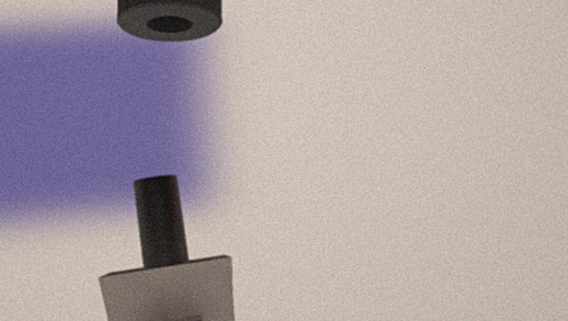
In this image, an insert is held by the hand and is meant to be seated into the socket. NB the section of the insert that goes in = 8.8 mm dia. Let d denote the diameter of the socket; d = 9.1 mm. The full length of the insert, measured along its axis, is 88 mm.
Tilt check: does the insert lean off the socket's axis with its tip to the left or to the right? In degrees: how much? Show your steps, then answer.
Tip at (155, 178)
20 mm back along its center line: (169, 284)
If it were straight, that would be at (153, 286)
The difference has a component of 15.9 px to the right
At about 5.35 px/mm, that's 15.9 / 5.35 = 3.0 mm
Its tail end leans asin(3.0 / 20) = 9° that way, so its tip points to the left
So: 9 degrees left
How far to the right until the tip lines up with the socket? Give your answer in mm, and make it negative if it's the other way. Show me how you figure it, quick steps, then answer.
Tip at (155, 178), socket at (169, 24)
Gap along the axis ≈ 28.2 mm
Pushed straight in, it lands at (157, 42)
Its miss has a component of 11.8 px to the left
Scale that way ≈ 4.94 px/mm
Offset = 11.8 / 4.94 = 2.4 mm
So: 2.4
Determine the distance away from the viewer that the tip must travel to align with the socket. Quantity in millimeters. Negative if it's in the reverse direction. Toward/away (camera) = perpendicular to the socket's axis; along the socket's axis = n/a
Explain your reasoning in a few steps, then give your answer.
Tip at (155, 178), socket at (169, 24)
Gap along the axis ≈ 28.2 mm
Pushed straight in, it lands at (157, 42)
Its miss has a component of 18.2 px away from the viewer
Scale that way ≈ 1.72 px/mm
Offset = 18.2 / 1.72 = 10.6 mm
So: -10.6
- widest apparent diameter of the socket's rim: 46 px
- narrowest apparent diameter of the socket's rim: 17 px
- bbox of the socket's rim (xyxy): [146, 16, 192, 32]
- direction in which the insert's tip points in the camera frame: [-0.15, -0.95, 0.27]
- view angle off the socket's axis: 69 degrees
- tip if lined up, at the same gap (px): (167, 170)
